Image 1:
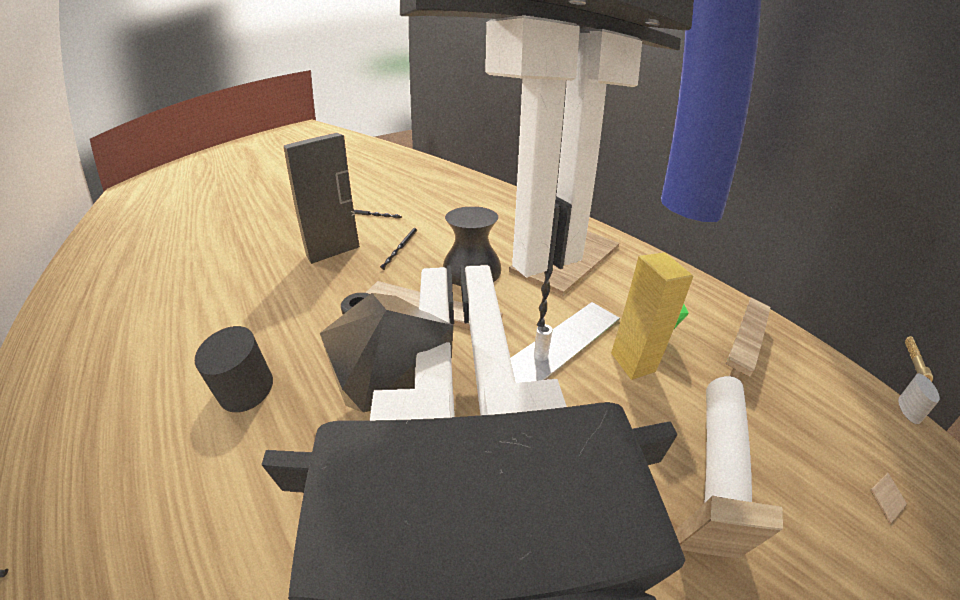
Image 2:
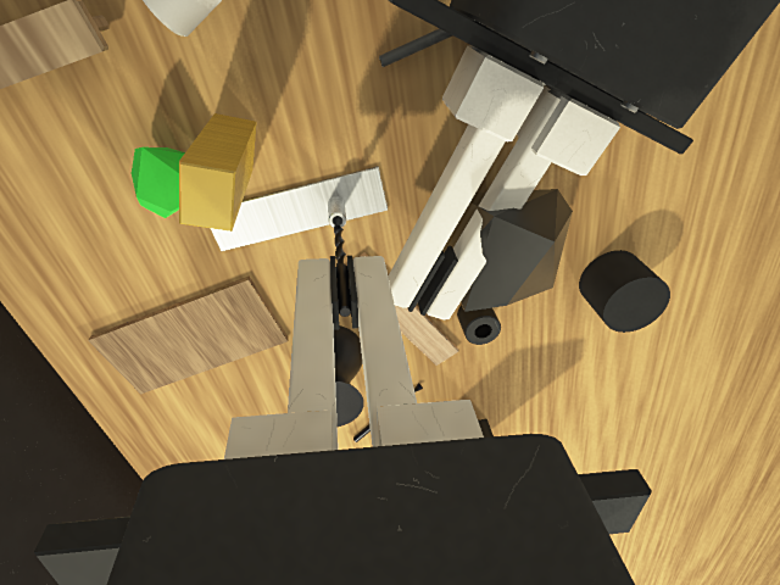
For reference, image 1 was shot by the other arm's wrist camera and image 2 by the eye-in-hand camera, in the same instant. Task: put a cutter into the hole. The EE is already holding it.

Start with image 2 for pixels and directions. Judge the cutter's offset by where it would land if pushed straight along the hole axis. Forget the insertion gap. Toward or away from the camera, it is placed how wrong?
Too far away from the camera
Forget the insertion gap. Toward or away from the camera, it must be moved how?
Toward the camera
